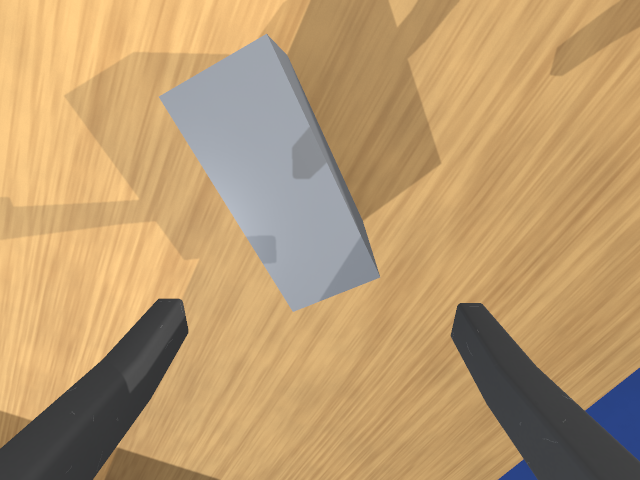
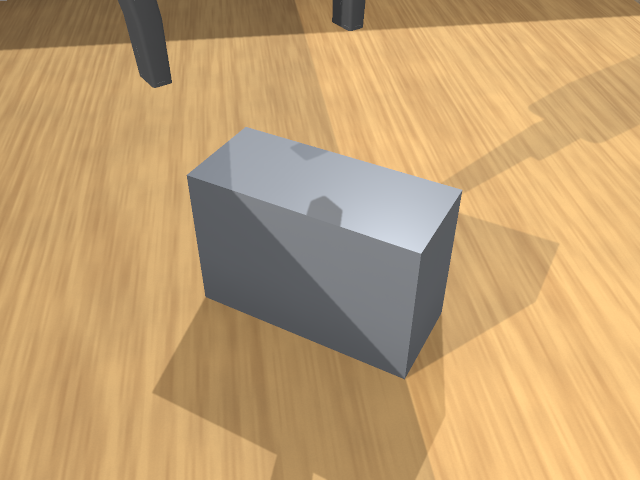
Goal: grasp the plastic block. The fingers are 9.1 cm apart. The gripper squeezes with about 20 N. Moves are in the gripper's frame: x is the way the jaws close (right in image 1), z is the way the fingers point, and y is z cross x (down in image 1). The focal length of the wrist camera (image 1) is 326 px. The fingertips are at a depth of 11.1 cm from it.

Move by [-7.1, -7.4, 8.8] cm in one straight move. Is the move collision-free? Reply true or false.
false

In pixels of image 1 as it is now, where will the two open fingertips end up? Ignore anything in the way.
[87, 81] and [271, 83]

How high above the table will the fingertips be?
6.8 cm

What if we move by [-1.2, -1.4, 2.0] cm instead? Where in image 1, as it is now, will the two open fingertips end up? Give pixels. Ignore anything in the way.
[170, 253] and [410, 256]

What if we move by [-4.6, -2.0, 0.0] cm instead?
[29, 263] and [317, 267]

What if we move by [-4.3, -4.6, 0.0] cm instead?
[9, 183] and [331, 188]

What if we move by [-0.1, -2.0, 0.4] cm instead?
[178, 260] and [457, 265]

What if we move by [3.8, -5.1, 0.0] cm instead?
[293, 169] and [624, 173]

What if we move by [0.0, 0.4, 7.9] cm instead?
[240, 235] and [401, 237]
